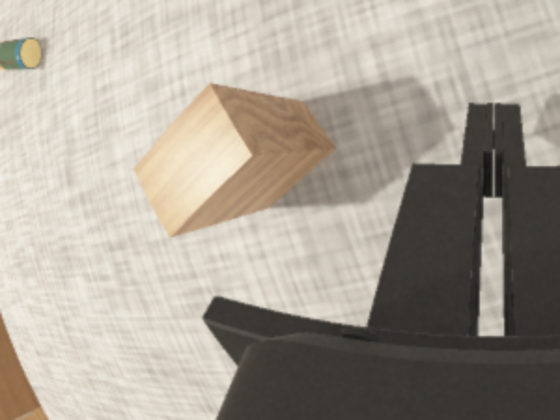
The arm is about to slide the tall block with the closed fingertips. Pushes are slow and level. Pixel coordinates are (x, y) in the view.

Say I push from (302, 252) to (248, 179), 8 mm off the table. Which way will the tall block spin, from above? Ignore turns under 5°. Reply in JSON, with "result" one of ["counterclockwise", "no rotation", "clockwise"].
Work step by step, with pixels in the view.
In the view, it goes mostly up.
The center of mass is at (242, 159). Projected to the push's height, it's at (275, 156).
The push's line passes left of the center of mass.
Pushing up, left of the center of mass, turns it clockwise.
Answer: {"result": "clockwise"}
